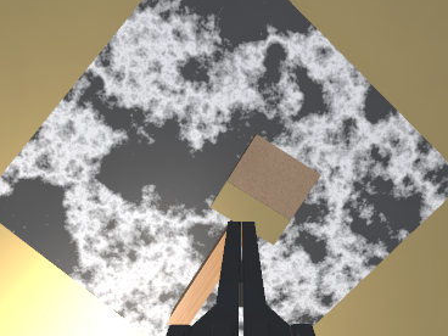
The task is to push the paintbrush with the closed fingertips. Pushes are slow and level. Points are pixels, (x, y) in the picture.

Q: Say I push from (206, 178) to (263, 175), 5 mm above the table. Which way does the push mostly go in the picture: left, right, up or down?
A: right

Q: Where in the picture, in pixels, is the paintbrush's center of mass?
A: (244, 220)

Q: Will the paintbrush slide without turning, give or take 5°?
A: No
